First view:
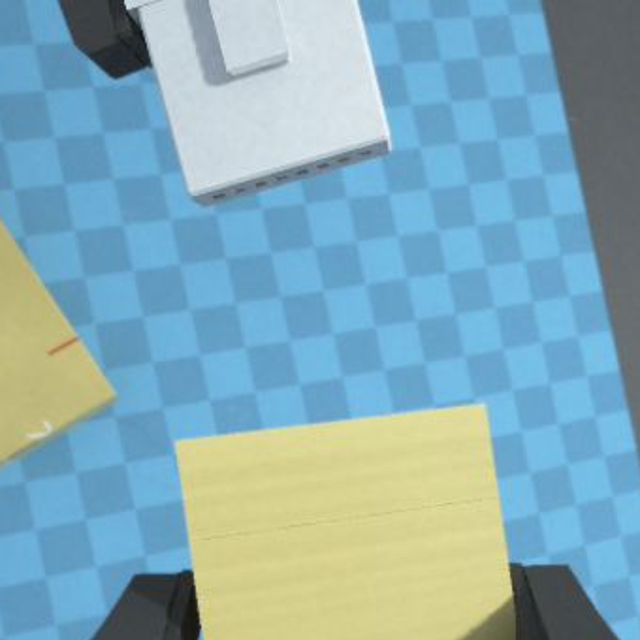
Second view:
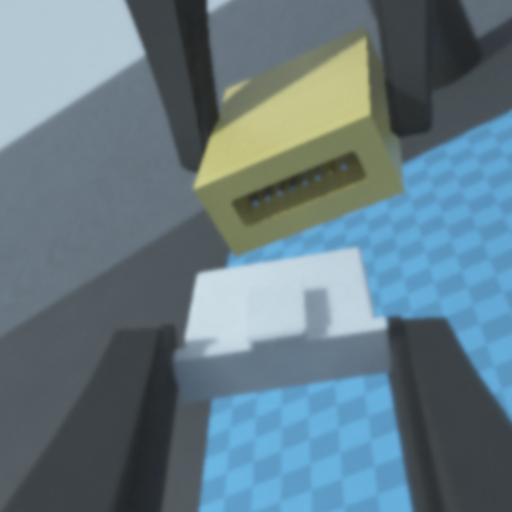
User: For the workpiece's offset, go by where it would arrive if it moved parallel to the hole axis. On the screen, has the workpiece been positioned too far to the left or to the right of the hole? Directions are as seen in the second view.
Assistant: It has been positioned too far to the left.
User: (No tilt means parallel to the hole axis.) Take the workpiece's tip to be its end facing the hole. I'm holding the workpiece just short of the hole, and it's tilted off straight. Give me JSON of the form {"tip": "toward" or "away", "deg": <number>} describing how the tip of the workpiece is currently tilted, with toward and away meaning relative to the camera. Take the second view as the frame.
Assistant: {"tip": "away", "deg": 8}
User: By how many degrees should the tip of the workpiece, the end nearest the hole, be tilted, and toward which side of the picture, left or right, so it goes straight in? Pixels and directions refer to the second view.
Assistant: 4° to the right
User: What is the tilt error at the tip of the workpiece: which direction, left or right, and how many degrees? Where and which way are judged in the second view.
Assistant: Left, 4°
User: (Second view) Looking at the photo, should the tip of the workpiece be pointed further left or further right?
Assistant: It should be pointed further right.
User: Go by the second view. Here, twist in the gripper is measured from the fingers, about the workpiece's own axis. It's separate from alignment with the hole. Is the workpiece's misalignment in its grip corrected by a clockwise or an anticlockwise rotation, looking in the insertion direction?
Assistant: Clockwise
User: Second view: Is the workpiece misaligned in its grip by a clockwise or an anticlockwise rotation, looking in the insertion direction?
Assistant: Anticlockwise
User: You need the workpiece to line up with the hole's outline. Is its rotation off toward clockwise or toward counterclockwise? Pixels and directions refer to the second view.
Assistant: It's off toward clockwise.
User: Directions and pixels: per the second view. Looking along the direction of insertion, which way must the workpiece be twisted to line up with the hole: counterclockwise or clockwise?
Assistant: counterclockwise
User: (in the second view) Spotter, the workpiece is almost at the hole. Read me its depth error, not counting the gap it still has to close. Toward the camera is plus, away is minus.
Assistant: +1.6 mm
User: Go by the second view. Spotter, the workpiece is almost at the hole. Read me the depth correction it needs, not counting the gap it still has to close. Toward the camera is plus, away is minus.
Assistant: -1.6 mm
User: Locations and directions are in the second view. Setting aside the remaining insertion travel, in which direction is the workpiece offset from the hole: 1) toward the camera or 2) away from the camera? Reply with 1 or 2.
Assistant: 1
